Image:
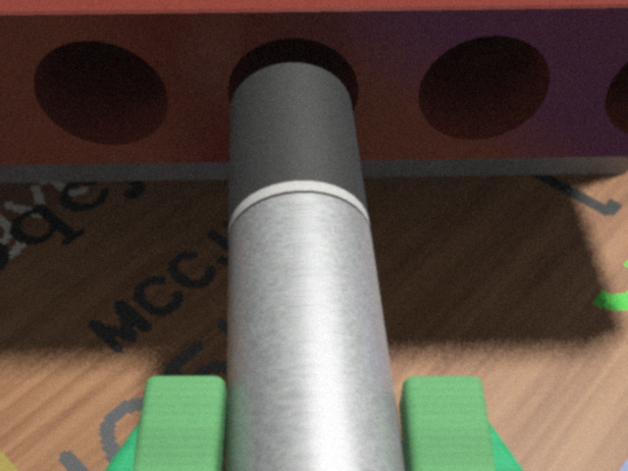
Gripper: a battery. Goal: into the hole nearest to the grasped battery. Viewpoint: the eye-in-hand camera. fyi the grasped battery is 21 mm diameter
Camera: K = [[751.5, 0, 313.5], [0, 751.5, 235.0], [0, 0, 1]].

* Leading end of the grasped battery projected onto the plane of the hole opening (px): (291, 102)
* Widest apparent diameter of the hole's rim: 131 px
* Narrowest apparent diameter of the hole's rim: 104 px
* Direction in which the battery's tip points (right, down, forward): [-0.06, -0.76, 0.65]
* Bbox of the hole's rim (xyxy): [227, 38, 358, 142]
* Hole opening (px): (293, 93)
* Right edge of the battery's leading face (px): (351, 109)
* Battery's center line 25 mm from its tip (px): (298, 218)
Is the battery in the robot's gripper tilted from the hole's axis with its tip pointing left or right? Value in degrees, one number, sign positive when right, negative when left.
-2
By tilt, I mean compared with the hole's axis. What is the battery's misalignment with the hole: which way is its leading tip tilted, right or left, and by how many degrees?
Left, 2 degrees
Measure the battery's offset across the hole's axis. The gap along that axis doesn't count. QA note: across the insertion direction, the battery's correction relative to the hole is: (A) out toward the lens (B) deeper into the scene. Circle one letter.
A
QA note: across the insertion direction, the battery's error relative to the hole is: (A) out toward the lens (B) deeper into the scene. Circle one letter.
B
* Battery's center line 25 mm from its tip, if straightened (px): (291, 218)
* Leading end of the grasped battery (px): (291, 110)
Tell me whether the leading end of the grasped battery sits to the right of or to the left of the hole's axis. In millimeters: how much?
0.4 mm left
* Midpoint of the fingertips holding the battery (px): (313, 391)
